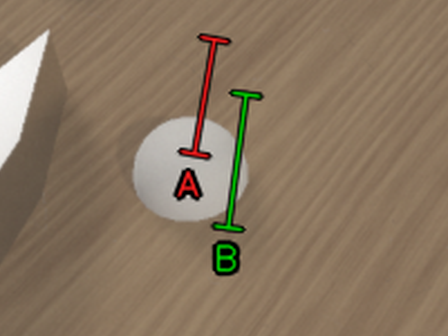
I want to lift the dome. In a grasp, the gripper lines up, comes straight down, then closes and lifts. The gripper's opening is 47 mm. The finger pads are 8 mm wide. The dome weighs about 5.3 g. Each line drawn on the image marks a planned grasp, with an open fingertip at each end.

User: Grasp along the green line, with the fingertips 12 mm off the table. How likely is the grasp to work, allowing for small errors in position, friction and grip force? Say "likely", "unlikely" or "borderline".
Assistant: unlikely
